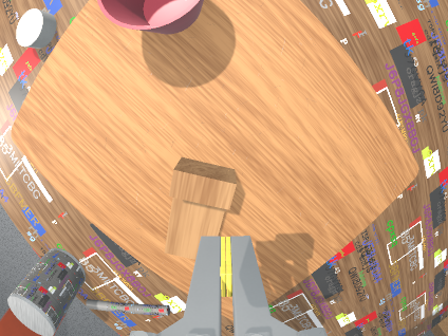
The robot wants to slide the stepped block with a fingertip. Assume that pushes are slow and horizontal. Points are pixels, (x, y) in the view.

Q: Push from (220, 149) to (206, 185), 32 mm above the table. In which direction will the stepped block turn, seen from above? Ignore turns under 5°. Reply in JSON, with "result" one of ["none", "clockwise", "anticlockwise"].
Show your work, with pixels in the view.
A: In the view, it goes mostly down.
The center of mass is at (199, 202). Projected to the push's height, it's at (197, 210).
The push's line passes through the center of mass.
Pushing down, through the center of mass, slides it with almost no turn.
Answer: {"result": "none"}
